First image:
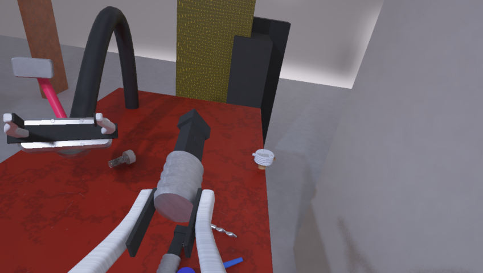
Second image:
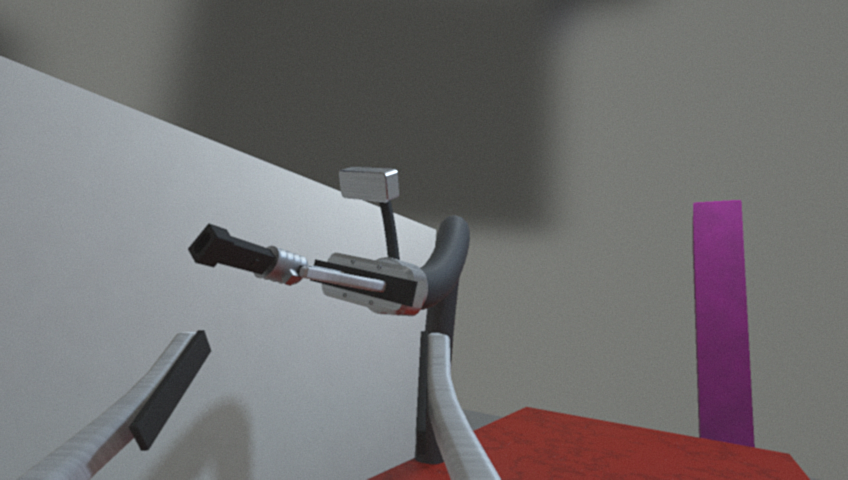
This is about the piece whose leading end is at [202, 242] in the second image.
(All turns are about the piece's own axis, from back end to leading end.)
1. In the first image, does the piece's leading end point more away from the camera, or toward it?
away
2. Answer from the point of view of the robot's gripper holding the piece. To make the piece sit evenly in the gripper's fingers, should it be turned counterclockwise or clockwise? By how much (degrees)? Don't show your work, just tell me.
clockwise, 31 degrees
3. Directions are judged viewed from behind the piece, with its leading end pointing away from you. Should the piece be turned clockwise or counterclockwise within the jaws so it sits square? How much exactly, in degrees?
clockwise, 31 degrees
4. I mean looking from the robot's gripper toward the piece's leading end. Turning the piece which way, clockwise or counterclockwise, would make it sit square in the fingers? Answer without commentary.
clockwise
